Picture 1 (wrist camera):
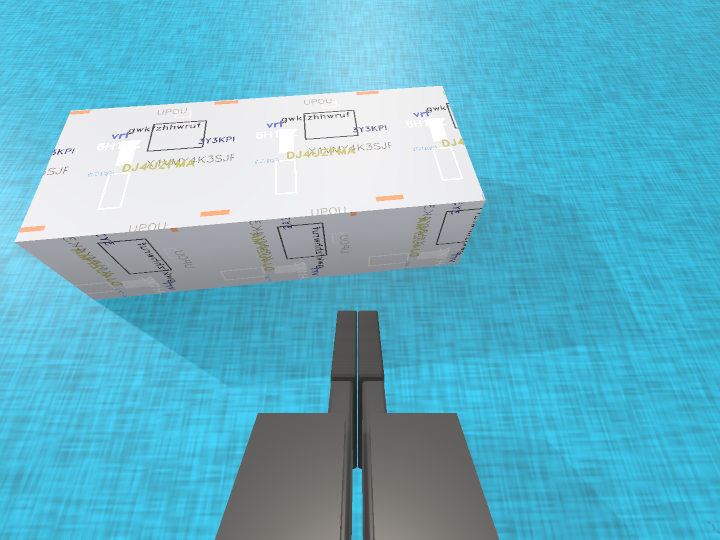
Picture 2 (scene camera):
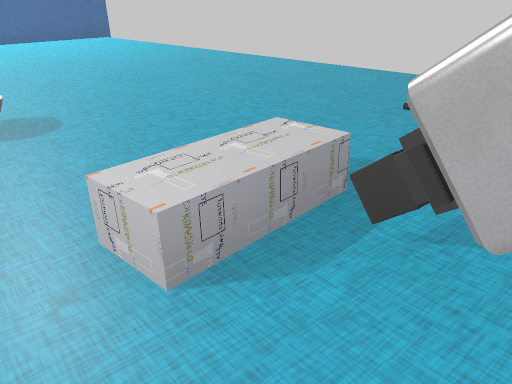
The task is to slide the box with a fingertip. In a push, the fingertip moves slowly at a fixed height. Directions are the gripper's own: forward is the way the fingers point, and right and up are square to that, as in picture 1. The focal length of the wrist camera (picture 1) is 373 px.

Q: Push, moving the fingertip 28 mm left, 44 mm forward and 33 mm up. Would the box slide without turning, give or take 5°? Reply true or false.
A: true

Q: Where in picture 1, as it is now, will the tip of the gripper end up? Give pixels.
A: (281, 204)

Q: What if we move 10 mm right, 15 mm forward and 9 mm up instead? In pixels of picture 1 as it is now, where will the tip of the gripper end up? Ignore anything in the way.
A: (390, 299)

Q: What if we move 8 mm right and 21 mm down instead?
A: (383, 408)
